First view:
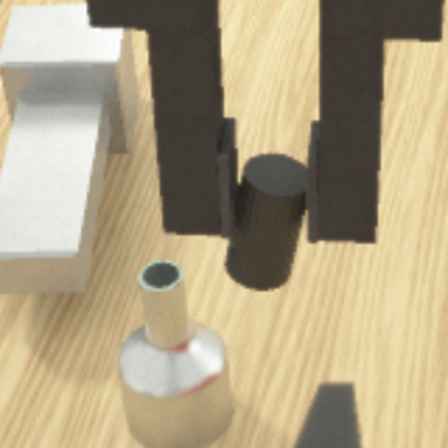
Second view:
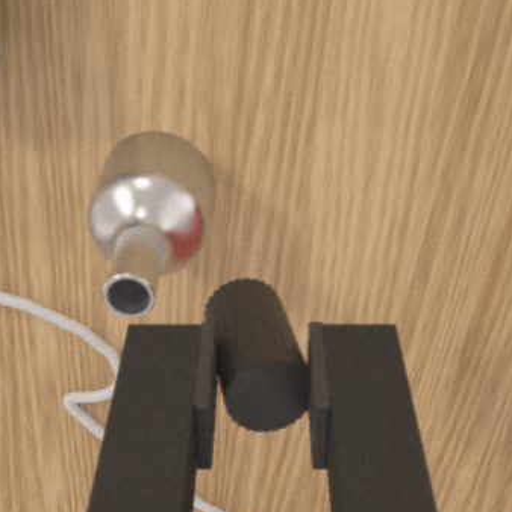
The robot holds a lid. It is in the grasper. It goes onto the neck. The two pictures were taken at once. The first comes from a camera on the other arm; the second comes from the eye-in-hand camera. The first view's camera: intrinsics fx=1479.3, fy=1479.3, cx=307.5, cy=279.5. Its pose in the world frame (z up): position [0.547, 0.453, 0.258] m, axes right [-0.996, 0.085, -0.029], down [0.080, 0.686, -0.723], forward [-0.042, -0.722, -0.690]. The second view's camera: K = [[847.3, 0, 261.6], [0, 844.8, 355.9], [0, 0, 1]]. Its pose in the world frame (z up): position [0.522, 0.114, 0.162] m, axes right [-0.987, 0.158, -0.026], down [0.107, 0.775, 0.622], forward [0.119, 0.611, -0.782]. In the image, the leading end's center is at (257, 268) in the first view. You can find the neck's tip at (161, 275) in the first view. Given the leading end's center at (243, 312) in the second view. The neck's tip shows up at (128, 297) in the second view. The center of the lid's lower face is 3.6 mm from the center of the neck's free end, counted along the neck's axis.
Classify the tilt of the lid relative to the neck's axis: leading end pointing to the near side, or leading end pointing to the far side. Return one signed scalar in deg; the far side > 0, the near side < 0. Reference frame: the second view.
6
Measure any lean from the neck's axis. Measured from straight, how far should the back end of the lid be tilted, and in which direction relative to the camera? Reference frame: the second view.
6°, away from the camera
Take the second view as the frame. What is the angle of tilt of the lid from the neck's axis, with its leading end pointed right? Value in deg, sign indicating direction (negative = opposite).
-11
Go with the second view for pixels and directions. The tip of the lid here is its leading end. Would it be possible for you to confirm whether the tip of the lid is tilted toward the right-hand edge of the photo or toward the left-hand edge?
It is tilted toward the left-hand edge.
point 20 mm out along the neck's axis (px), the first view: (152, 209)
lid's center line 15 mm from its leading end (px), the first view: (268, 217)
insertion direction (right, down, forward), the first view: [0.03, 0.72, 0.69]
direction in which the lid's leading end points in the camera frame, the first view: [-0.18, 0.74, 0.65]
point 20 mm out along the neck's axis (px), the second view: (111, 360)
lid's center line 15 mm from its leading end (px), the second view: (257, 356)
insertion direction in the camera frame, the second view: [0.03, -0.62, 0.78]
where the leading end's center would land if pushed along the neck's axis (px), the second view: (244, 301)
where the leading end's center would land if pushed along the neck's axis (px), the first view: (258, 280)
